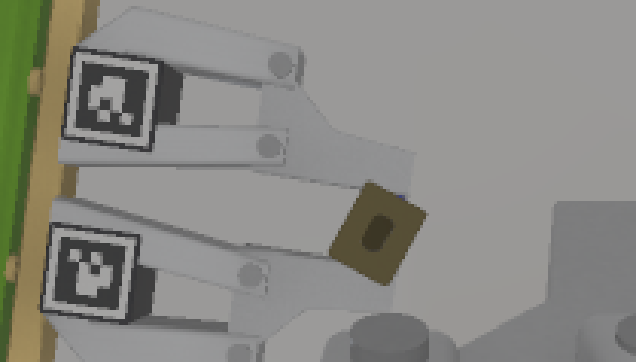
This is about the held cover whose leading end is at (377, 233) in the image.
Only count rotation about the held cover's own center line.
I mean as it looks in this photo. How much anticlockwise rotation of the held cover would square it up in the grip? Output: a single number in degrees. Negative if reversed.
20.5
